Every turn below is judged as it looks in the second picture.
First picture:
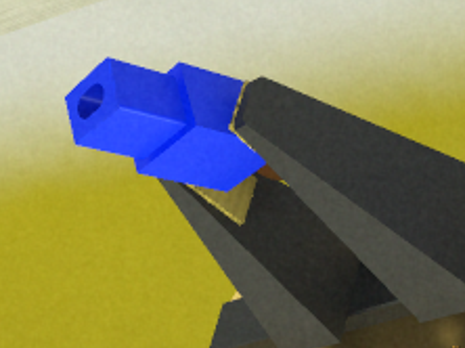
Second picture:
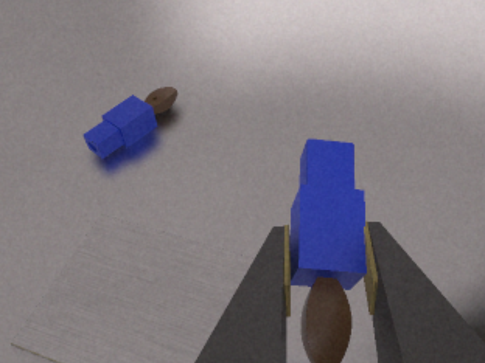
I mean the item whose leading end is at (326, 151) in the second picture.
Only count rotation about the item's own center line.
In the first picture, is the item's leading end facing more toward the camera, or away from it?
Toward

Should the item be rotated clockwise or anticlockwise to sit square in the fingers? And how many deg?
Anticlockwise, 12.5°

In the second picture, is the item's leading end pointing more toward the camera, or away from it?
Away
